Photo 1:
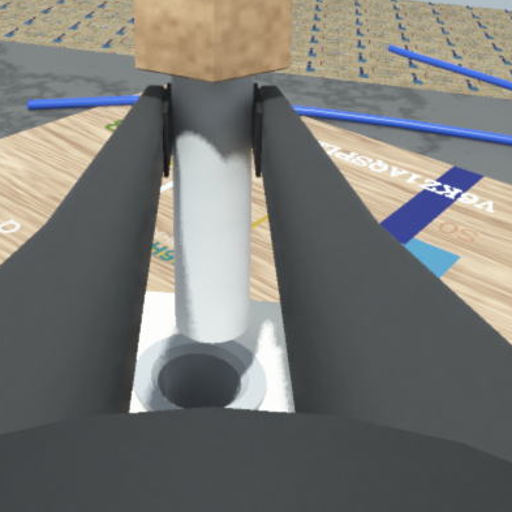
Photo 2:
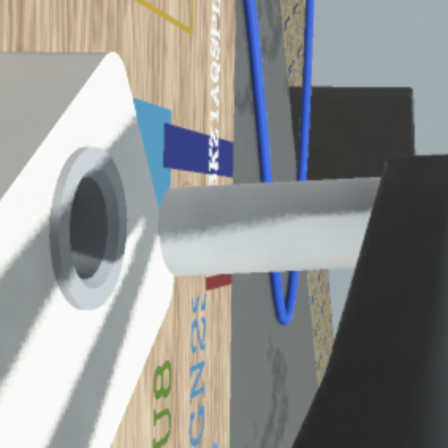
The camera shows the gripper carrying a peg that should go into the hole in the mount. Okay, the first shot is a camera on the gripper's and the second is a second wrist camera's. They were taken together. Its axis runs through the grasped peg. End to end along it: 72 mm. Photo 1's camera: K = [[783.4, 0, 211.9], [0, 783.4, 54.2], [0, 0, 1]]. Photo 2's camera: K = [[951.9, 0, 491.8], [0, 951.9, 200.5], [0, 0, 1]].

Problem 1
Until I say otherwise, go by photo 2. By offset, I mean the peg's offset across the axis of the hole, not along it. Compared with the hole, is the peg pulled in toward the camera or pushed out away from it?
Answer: Pushed out
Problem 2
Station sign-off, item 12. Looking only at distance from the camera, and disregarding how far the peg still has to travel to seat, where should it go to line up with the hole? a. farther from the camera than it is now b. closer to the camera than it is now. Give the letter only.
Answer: b
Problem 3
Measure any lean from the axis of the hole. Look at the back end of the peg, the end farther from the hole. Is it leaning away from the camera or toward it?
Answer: Toward it
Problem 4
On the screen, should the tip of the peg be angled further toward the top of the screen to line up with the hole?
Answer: Yes
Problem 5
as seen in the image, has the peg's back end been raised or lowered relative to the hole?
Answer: it's been raised.
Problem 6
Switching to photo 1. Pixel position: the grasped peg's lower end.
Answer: [212, 318]
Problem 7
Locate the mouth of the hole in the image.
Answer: [200, 375]
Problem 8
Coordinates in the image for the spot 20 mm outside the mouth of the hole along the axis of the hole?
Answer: [206, 290]
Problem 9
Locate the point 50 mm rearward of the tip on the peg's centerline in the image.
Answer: [212, 84]
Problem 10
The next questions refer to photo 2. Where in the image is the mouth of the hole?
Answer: [95, 228]
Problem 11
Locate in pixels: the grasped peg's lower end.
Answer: [175, 231]
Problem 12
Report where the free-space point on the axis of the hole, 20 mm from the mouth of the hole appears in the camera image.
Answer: [215, 229]
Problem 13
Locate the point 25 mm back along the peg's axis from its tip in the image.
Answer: [322, 224]
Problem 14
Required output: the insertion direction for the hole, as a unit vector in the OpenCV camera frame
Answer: [-1.00, -0.01, 0.00]
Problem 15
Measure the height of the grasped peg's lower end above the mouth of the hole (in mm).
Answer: 12.7 mm
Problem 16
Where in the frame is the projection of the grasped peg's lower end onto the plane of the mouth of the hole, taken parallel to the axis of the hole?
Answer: [100, 230]
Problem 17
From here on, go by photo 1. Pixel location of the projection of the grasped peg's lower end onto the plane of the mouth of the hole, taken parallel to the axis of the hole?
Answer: [207, 371]
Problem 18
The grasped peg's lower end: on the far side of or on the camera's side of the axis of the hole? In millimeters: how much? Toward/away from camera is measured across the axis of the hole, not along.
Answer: far side, 1.3 mm
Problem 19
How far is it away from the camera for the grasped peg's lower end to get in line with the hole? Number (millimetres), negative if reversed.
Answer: -1.3
